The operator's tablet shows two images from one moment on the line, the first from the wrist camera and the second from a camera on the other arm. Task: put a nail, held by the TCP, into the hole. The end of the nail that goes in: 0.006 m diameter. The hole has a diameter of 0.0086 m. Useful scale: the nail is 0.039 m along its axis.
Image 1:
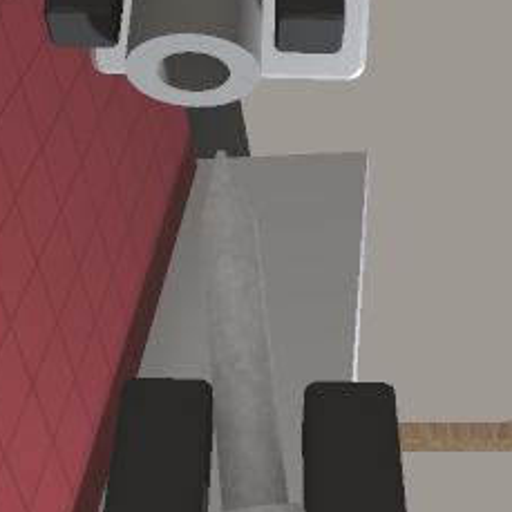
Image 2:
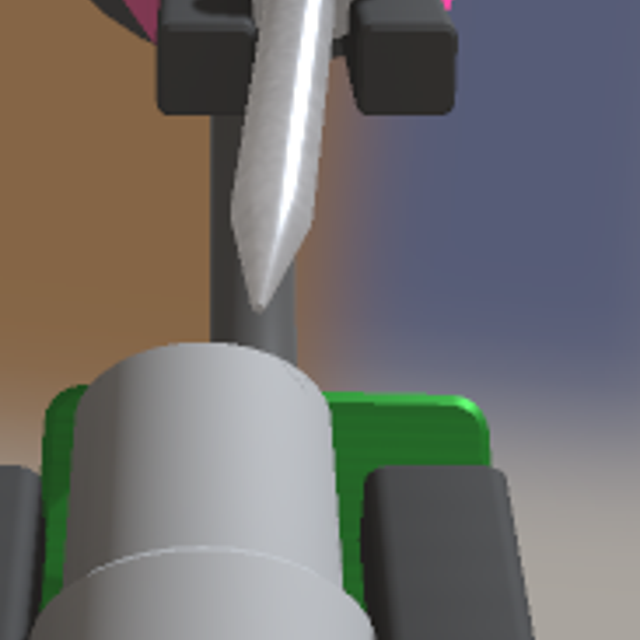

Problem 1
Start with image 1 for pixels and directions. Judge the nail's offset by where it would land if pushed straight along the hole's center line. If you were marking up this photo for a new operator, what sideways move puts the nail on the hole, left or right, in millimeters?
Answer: Left, 3.6 mm

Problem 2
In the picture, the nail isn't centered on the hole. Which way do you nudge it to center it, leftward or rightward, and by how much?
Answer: Leftward, 3.6 mm

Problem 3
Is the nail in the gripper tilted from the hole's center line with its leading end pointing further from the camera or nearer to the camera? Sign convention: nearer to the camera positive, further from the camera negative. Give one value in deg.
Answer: -1

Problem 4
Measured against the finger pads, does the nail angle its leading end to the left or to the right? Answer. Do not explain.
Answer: Left

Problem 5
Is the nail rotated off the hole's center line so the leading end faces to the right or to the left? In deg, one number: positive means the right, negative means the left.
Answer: -7

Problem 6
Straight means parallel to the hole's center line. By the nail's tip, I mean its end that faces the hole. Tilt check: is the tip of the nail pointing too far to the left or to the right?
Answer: left

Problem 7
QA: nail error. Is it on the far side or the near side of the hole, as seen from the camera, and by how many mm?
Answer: Near side, 2.3 mm
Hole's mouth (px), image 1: (193, 72)
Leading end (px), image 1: (220, 152)
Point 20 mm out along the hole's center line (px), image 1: (181, 231)
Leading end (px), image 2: (258, 307)
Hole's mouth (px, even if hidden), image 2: (202, 427)
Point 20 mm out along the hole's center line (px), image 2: (202, 197)
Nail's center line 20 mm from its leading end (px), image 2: (284, 115)
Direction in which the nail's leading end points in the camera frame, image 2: [-0.13, 0.58, -0.81]
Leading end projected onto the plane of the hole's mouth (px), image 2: (263, 448)
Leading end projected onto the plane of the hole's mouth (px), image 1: (225, 63)
